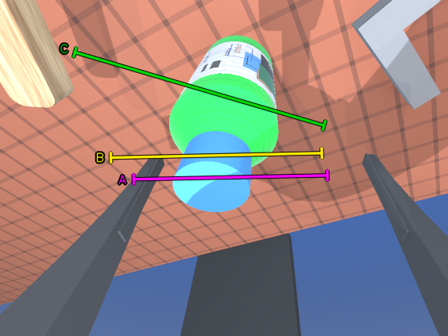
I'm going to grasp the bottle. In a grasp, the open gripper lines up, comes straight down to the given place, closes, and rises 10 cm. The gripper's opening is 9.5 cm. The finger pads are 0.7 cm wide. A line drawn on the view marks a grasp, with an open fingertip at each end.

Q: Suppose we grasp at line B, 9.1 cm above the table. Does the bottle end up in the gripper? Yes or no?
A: Yes
